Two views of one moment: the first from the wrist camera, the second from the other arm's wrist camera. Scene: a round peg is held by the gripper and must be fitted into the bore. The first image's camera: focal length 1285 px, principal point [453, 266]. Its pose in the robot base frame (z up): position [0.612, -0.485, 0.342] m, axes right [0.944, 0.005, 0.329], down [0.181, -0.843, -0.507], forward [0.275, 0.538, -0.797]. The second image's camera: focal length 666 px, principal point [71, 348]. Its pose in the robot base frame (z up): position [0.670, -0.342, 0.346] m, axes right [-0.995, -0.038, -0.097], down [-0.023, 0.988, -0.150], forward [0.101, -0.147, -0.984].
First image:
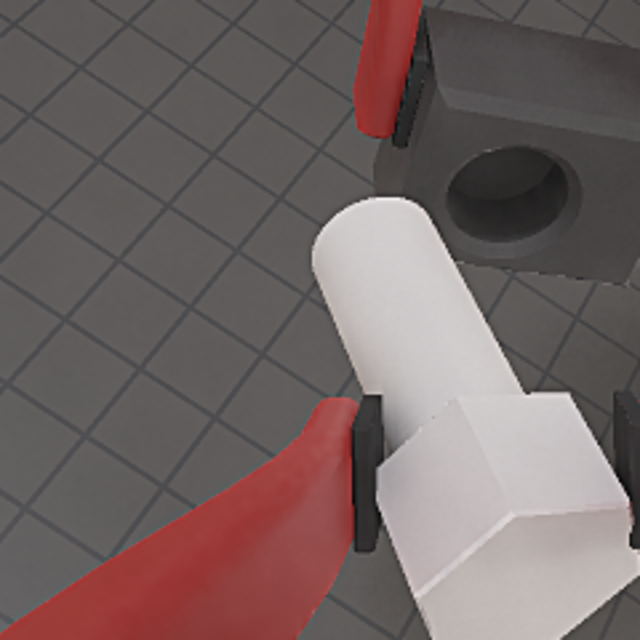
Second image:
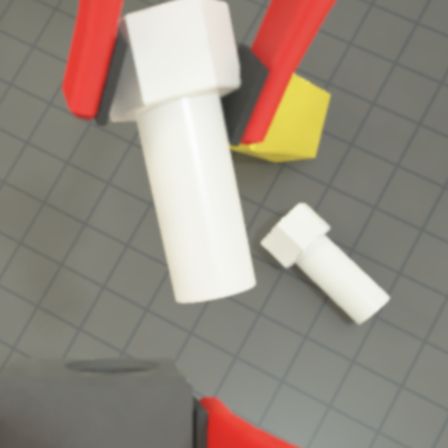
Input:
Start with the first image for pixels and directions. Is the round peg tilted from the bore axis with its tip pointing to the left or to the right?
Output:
Left
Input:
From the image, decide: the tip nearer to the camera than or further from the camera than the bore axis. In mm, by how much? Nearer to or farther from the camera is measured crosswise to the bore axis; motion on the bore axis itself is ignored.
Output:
Nearer, 11 mm
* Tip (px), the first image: [373, 248]
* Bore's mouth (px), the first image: [509, 204]
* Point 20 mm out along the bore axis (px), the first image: [527, 288]
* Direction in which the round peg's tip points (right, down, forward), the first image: [-0.34, -0.63, 0.70]
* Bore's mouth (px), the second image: [113, 365]
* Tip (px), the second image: [215, 291]
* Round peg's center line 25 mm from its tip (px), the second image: [193, 188]
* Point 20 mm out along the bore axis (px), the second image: [112, 284]
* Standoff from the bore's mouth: 18 mm
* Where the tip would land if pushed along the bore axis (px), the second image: [214, 365]
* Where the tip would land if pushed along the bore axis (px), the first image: [366, 172]
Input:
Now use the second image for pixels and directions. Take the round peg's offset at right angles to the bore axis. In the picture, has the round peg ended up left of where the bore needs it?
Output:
No
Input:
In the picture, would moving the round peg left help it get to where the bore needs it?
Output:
Yes
